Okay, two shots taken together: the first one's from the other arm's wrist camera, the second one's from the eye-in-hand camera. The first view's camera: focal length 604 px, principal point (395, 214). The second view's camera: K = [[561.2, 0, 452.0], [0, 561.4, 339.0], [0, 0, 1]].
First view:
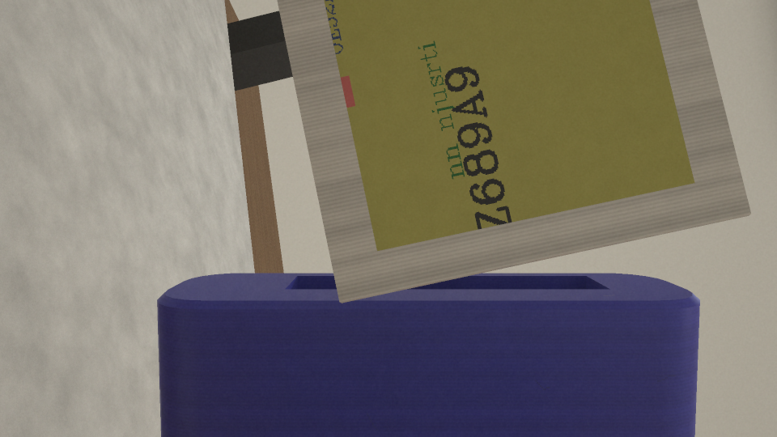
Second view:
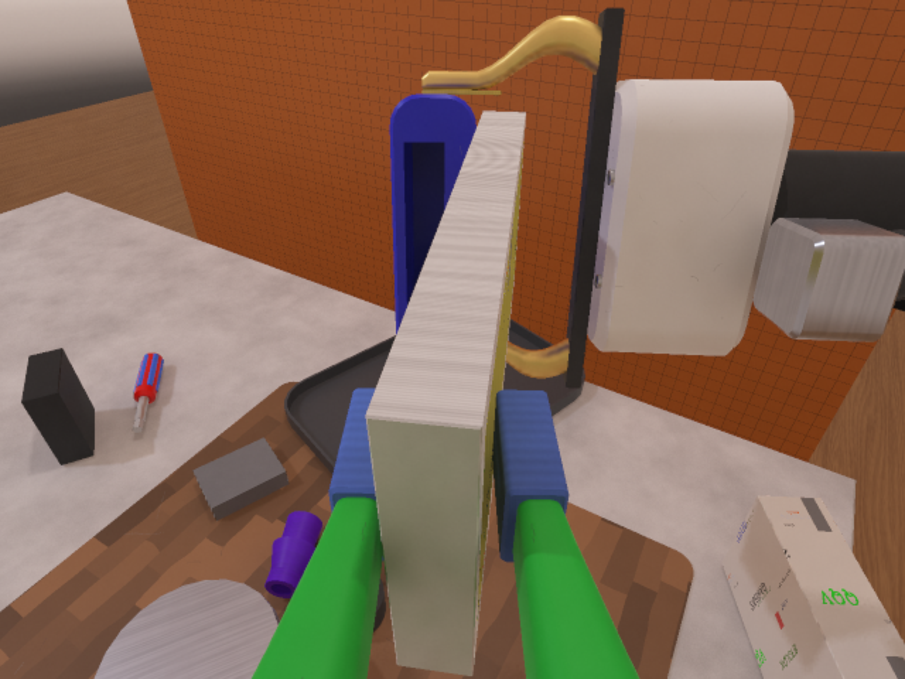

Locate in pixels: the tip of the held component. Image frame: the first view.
(535, 259)
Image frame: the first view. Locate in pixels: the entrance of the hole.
(444, 282)
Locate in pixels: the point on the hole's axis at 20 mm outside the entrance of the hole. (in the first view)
(445, 157)
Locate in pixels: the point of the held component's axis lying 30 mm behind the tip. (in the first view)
(482, 27)
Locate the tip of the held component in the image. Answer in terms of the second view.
(500, 201)
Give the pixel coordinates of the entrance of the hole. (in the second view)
(424, 229)
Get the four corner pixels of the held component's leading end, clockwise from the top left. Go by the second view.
(483, 110), (526, 112), (514, 278), (478, 276)
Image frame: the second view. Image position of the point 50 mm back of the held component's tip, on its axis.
(483, 292)
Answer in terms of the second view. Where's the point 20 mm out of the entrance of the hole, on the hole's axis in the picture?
(421, 245)
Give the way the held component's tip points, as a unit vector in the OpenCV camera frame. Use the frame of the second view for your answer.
[0.14, -0.58, 0.81]
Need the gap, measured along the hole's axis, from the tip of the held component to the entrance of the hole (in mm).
6.9 mm
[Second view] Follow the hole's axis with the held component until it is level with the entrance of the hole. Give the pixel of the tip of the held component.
(498, 197)
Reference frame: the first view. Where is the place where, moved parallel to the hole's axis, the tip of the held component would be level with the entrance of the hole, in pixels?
(534, 314)
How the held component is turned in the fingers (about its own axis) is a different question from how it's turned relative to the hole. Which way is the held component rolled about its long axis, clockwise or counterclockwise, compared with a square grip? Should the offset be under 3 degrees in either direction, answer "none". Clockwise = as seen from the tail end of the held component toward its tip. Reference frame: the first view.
none
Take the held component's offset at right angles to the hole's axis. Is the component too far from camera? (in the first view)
No
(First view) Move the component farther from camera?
Yes
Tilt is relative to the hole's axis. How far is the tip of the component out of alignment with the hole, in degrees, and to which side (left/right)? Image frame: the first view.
13 degrees, right
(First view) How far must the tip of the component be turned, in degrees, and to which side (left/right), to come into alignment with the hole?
13 degrees, left
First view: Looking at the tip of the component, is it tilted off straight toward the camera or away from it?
Toward
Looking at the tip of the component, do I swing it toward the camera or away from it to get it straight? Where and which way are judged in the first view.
Away
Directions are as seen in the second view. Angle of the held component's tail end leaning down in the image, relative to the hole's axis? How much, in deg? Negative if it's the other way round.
12
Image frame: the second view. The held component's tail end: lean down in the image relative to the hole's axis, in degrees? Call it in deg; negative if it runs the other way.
12
